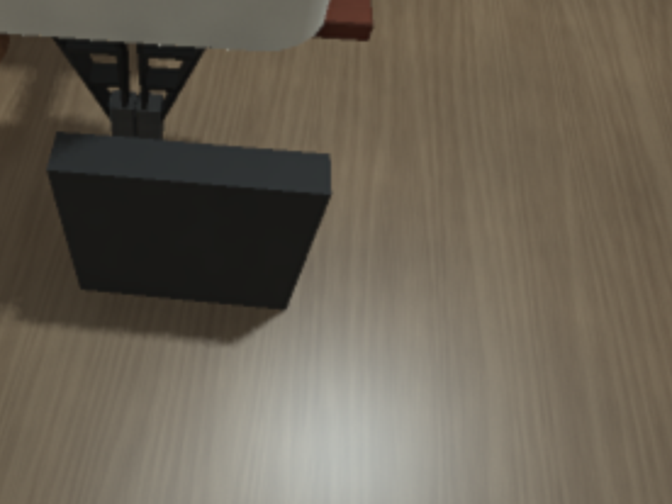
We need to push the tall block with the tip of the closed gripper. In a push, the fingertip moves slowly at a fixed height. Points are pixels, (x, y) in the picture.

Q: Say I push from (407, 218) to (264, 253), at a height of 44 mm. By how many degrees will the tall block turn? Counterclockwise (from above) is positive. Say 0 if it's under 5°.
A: -11
